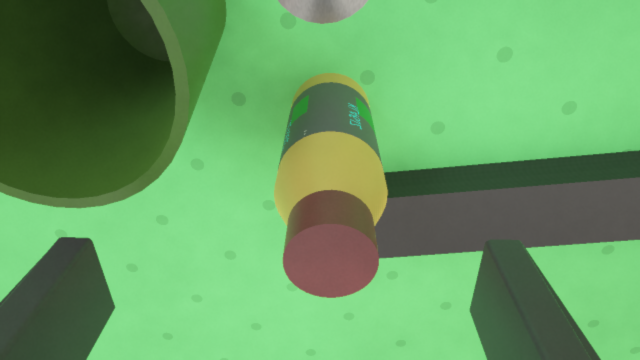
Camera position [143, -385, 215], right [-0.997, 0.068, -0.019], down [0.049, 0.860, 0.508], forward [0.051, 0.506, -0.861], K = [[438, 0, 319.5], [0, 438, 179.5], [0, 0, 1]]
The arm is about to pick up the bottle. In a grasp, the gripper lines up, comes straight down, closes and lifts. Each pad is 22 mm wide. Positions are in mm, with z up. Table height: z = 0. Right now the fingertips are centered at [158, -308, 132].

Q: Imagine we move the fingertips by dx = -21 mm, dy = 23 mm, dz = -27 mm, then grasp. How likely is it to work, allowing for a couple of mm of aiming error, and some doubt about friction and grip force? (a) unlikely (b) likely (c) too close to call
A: c
